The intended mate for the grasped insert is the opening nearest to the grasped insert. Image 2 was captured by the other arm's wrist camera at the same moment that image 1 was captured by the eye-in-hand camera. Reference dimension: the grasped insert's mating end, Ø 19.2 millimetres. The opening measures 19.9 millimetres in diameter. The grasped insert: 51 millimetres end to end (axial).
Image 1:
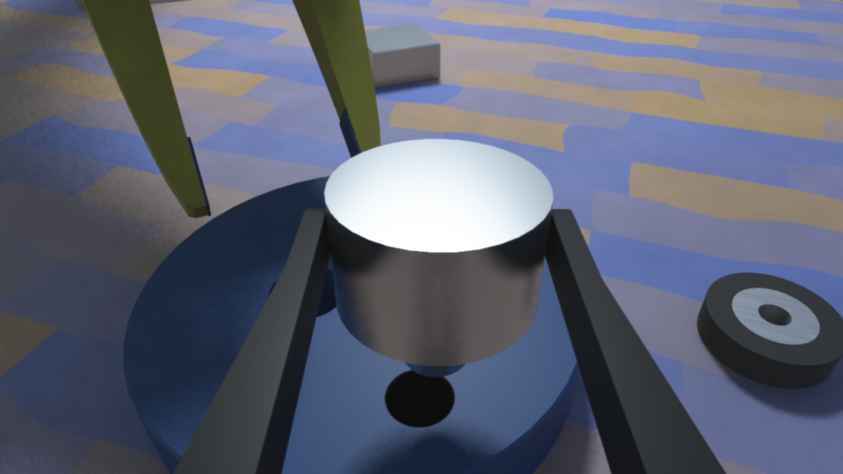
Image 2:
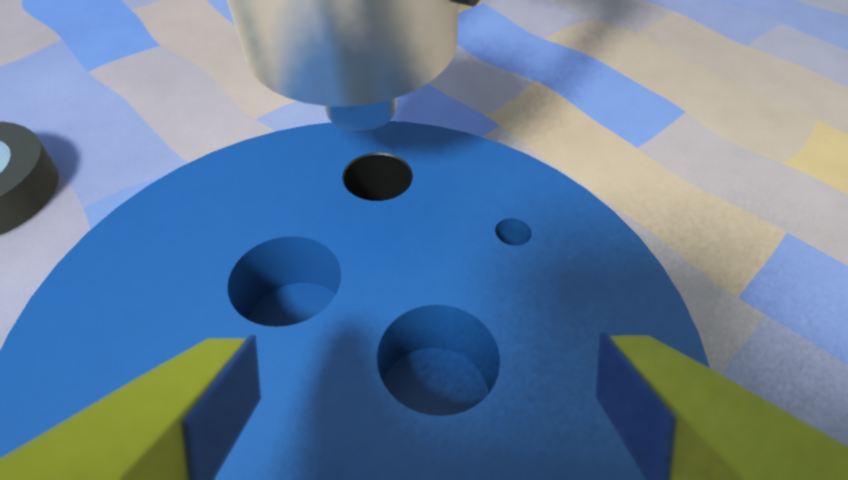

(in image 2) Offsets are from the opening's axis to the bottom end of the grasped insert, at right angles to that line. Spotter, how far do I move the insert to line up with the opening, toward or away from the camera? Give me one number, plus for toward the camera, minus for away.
+3.5 mm
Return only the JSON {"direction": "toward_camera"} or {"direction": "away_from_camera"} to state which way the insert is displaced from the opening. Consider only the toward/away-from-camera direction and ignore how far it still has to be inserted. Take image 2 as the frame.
{"direction": "away_from_camera"}
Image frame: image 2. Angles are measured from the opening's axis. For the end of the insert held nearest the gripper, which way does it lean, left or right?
left
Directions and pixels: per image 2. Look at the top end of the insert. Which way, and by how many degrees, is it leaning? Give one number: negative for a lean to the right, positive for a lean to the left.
+3°
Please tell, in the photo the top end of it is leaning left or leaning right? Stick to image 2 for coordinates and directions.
left
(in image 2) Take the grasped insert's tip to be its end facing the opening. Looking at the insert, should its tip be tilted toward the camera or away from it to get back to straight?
toward
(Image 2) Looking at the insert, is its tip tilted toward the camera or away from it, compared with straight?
away
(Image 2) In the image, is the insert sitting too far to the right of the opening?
No
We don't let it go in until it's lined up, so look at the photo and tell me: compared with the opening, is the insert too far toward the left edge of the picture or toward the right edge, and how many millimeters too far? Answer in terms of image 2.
Toward the left edge, 3.3 mm
